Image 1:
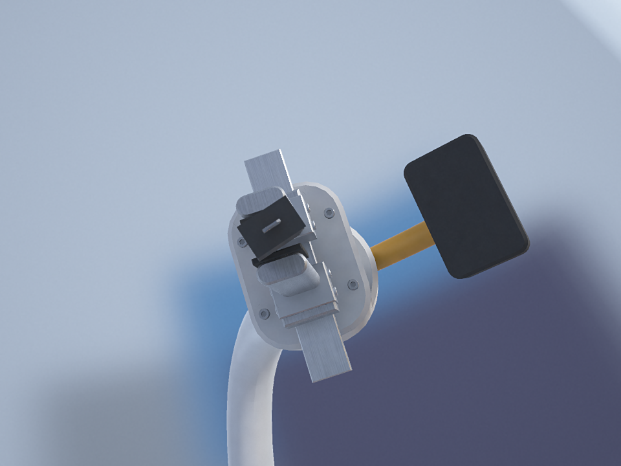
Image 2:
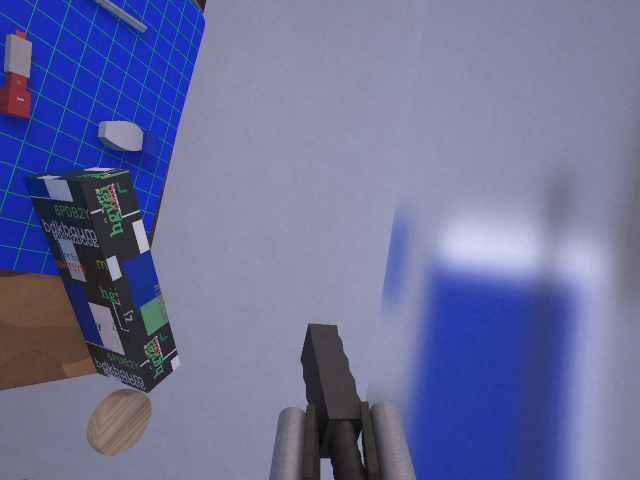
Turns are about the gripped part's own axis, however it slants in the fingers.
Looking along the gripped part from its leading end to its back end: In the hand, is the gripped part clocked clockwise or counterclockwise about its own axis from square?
counterclockwise
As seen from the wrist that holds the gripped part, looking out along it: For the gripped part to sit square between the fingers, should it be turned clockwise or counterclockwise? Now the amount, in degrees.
counterclockwise, 16.6°
